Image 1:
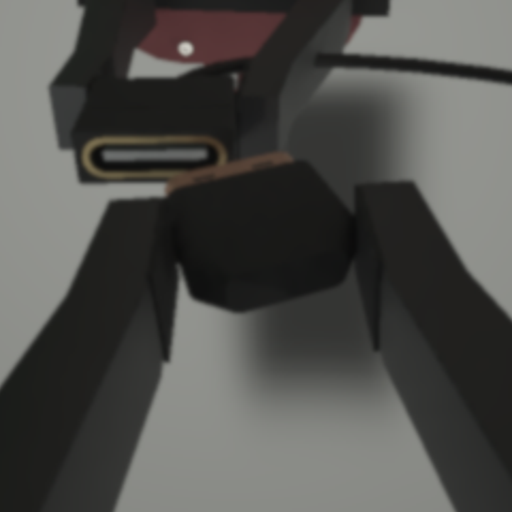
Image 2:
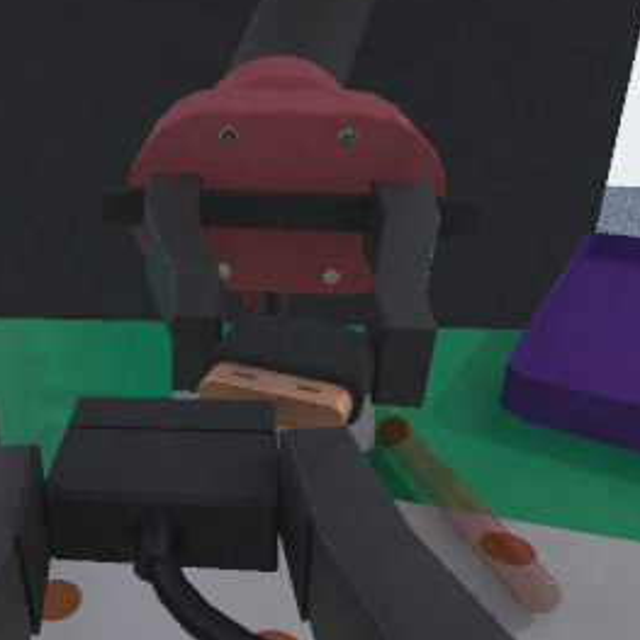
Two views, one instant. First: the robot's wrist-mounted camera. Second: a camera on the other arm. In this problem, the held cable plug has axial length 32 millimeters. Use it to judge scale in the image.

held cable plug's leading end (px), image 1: (229, 176)
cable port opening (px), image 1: (154, 157)
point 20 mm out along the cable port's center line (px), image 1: (140, 222)
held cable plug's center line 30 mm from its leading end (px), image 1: (284, 274)
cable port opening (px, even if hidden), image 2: (176, 429)
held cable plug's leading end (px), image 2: (268, 407)
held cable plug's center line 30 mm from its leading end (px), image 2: (308, 339)
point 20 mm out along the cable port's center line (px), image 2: (186, 367)
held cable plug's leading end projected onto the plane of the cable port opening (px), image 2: (268, 427)
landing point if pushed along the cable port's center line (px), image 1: (230, 160)
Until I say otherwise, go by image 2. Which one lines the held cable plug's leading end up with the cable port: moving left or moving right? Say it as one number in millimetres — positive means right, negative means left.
-14.8
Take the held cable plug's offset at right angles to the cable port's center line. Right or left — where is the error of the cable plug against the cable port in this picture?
Right
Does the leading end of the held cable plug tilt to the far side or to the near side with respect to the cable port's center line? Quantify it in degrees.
near side, 4 deg
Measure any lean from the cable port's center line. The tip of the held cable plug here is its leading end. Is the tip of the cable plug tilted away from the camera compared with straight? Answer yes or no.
no
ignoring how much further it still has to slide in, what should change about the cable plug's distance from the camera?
make it farther
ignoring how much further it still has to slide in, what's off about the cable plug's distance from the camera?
it's too close
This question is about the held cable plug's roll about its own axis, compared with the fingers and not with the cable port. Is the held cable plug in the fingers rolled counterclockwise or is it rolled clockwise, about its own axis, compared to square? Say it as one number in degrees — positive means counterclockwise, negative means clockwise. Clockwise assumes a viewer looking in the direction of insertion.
1
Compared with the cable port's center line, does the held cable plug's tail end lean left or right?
right
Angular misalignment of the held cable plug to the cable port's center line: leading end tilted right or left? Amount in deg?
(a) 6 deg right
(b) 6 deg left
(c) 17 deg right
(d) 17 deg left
d
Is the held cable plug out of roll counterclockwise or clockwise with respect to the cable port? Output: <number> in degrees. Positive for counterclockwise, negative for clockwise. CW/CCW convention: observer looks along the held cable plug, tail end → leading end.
3
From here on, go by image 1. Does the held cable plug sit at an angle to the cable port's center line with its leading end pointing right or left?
left
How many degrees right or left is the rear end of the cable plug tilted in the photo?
15° right.
